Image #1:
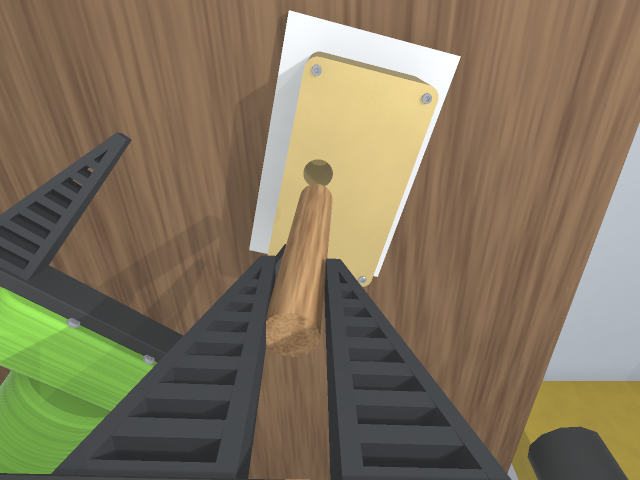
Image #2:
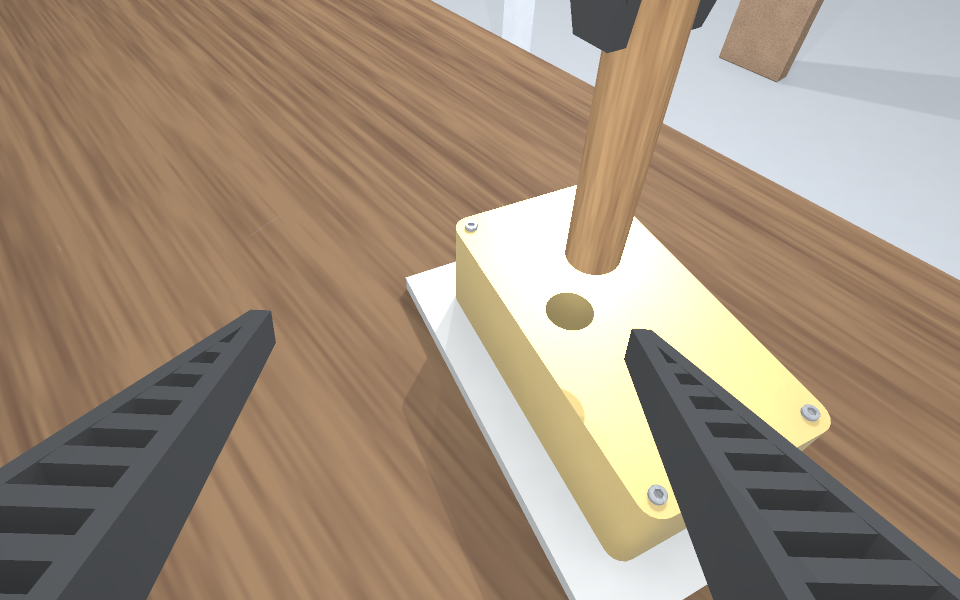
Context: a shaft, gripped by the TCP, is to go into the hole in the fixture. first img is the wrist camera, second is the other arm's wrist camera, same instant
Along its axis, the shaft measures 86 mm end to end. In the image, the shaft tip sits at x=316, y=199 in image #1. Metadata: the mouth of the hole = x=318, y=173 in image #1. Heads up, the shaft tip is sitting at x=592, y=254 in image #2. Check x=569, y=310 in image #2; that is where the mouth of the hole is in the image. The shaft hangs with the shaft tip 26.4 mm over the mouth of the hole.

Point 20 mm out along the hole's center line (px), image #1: x=316, y=188
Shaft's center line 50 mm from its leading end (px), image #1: x=304, y=259
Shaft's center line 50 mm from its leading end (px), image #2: x=636, y=72
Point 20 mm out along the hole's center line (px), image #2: x=581, y=265
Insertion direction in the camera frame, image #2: [-0.03, 0.65, 0.76]
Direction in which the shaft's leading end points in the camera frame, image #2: [0.00, 0.63, 0.78]
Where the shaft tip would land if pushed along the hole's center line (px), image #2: x=575, y=316
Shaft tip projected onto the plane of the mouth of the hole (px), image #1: x=317, y=178
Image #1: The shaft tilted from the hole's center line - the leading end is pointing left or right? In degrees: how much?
Right, 2°
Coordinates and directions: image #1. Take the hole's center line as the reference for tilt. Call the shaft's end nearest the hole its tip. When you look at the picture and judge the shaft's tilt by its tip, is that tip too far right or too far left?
The tip is too far right.
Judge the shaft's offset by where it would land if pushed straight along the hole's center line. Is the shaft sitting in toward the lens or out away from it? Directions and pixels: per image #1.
out
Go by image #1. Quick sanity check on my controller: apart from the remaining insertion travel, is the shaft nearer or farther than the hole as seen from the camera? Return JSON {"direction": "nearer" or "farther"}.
{"direction": "farther"}
